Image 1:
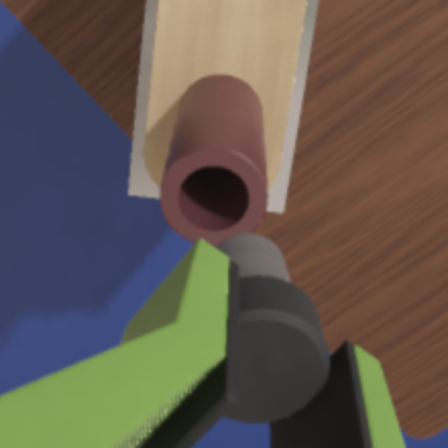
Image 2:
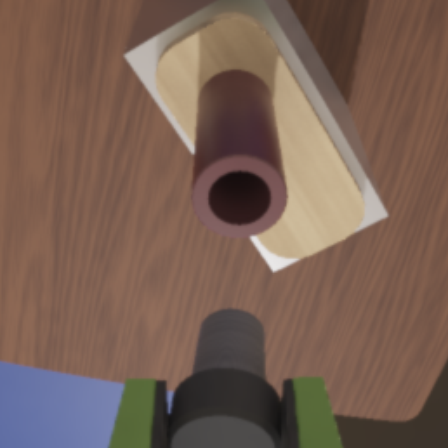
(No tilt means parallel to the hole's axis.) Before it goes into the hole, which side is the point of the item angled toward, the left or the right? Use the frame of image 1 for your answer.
It's angled toward the left.
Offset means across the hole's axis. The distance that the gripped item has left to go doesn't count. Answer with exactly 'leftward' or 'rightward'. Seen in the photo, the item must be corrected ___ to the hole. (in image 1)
leftward
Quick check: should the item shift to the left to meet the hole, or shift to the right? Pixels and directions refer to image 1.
It should shift to the left.
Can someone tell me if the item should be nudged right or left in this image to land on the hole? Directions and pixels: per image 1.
It should be nudged left.
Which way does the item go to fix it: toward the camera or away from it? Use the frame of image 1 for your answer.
Away from the camera, 4.8 mm.
